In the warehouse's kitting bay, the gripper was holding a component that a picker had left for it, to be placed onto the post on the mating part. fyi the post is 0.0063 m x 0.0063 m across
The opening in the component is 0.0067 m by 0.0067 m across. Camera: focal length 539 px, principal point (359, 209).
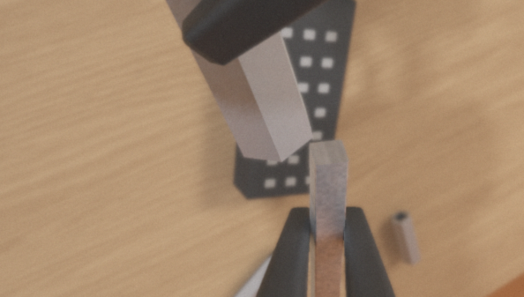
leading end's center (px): (276, 134)
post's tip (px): (328, 152)
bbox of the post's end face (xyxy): [308, 139, 349, 165]
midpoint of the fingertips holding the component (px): (194, 8)
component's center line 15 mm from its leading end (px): (248, 65)
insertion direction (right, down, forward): [-0.06, 0.68, 0.73]

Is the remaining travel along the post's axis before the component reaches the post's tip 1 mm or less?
no
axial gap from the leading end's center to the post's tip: 6.1 mm
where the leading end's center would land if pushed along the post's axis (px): (277, 160)

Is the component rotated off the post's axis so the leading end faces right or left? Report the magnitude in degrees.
right, 13°

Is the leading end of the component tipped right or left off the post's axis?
right

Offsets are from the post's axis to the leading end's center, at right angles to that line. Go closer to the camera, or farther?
Farther.

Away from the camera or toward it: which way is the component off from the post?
toward

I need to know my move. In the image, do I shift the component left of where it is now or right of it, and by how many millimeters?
Right of it, 9.3 mm

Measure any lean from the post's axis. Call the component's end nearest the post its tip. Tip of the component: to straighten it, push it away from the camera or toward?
Toward

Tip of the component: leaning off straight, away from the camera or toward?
Away
